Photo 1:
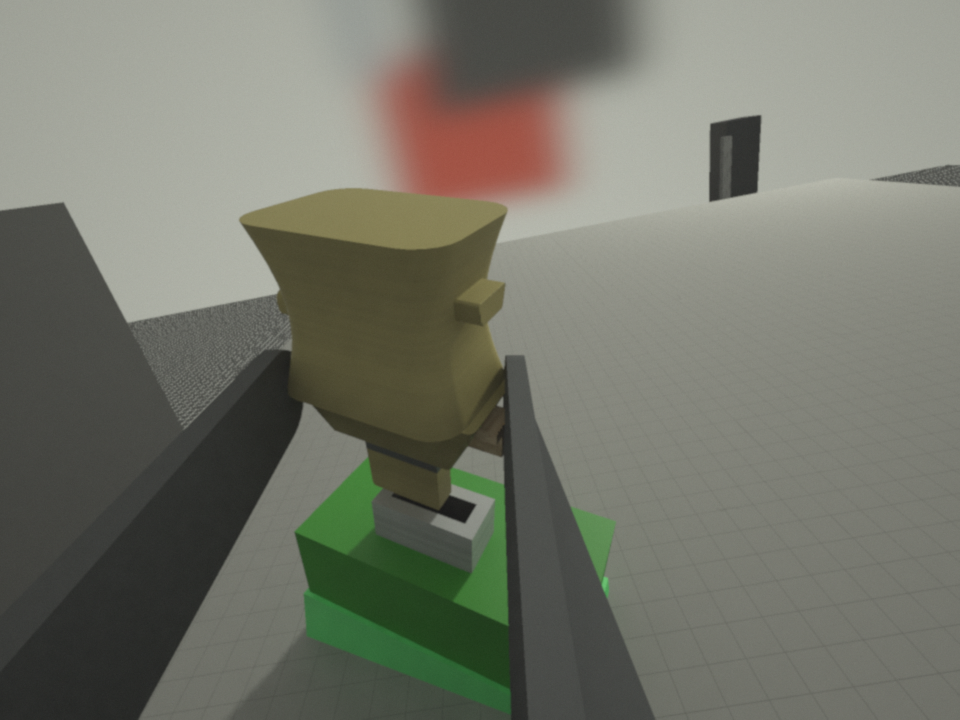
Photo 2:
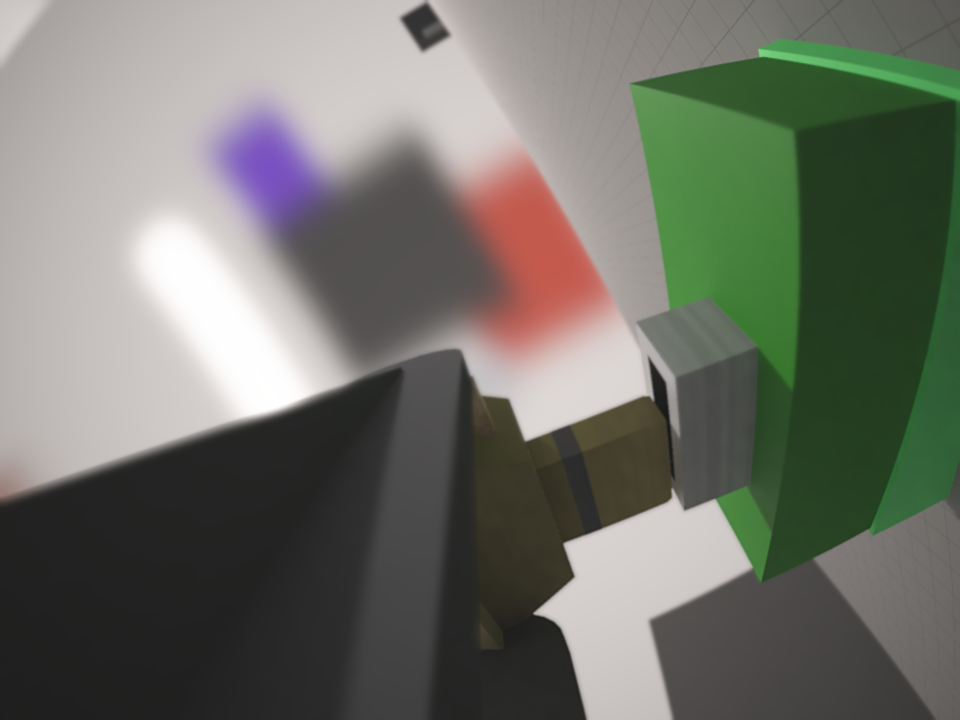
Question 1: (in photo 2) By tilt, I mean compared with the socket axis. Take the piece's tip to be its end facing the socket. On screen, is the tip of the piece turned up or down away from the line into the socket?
up

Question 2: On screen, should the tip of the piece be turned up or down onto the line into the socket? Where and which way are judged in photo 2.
down

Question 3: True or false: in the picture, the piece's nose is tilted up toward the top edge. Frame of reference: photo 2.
True

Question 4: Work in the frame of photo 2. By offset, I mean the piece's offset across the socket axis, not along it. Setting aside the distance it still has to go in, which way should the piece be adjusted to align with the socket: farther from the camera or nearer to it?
Nearer

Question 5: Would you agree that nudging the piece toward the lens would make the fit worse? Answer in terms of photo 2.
No

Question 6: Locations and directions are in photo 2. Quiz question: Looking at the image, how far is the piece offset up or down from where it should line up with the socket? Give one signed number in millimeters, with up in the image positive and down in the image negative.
-4 mm

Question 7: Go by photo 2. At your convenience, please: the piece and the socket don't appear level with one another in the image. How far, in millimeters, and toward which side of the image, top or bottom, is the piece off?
Toward the bottom, 4 mm

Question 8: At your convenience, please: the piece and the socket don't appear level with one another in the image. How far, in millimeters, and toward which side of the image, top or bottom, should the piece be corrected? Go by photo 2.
Toward the top, 4 mm
